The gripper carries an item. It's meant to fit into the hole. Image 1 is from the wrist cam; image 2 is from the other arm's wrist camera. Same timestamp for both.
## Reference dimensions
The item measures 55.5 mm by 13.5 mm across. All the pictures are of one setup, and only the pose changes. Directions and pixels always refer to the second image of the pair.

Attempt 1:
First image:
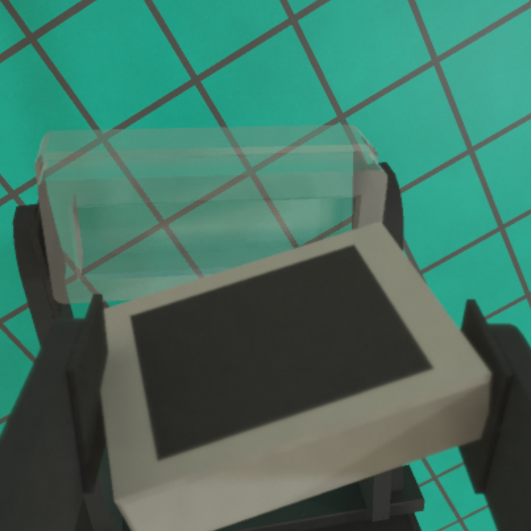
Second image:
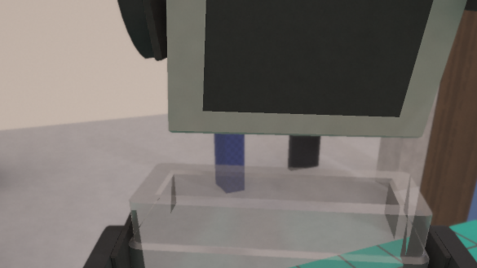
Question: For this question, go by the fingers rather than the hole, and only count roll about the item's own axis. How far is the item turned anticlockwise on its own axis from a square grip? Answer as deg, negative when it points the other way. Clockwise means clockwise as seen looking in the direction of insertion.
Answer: +13

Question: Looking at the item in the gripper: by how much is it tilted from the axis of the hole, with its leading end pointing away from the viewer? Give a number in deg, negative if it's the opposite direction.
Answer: +6

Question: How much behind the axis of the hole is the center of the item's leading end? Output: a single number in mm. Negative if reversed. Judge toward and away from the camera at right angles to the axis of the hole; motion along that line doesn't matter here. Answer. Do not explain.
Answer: -3.6
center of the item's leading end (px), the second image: (293, 124)
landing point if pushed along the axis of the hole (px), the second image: (290, 192)
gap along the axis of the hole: 16.5 mm

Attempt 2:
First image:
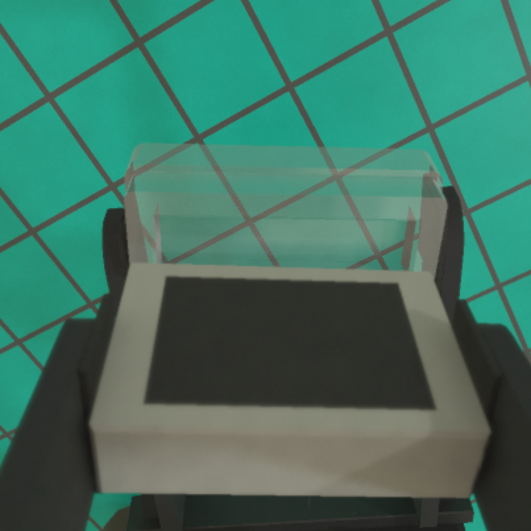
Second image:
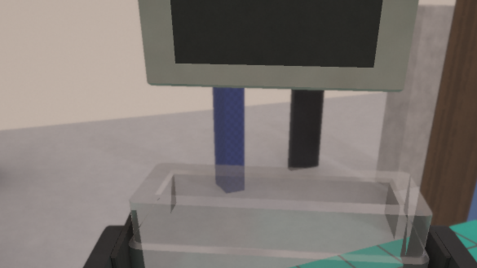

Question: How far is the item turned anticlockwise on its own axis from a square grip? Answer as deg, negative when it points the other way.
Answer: -1

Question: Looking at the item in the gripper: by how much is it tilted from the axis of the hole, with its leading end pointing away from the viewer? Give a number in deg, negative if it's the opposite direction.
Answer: +2

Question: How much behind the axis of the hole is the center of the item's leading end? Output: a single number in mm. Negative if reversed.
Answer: +3.2
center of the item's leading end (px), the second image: (273, 82)
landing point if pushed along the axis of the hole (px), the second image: (270, 180)
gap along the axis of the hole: 24.3 mm
